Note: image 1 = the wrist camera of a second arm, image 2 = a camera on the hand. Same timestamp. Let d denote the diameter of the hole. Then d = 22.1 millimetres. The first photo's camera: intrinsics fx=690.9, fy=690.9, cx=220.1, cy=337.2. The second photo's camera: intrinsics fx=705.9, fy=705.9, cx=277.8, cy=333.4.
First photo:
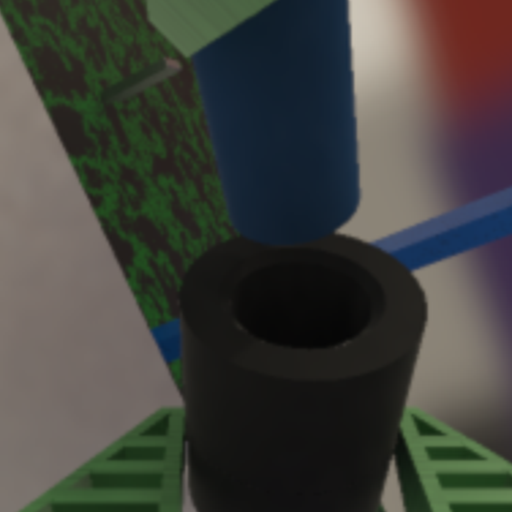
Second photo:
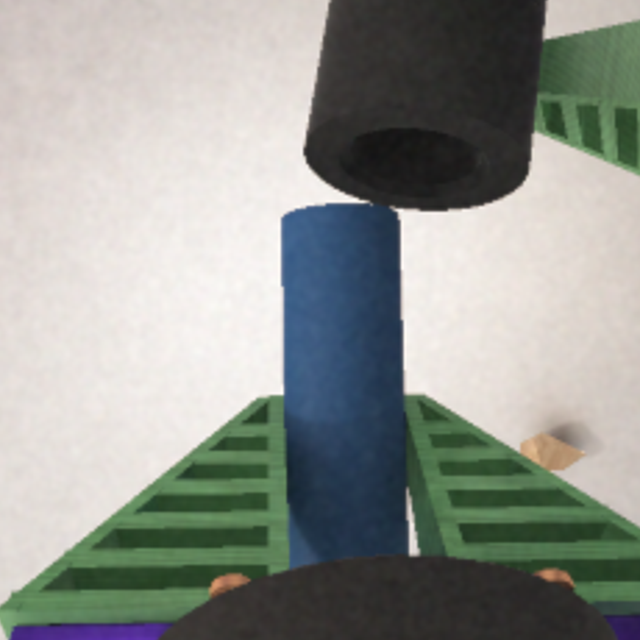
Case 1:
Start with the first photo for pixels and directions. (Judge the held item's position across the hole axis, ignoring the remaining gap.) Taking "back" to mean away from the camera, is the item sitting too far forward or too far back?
too far back
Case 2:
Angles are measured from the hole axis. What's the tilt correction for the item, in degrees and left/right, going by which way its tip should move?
10° left
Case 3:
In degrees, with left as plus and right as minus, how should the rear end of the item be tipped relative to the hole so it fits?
-10°
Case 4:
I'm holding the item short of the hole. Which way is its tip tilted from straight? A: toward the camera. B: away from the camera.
B
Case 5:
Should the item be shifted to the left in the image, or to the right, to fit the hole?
It should be shifted to the right.
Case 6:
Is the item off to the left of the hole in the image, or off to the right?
It's off to the left.
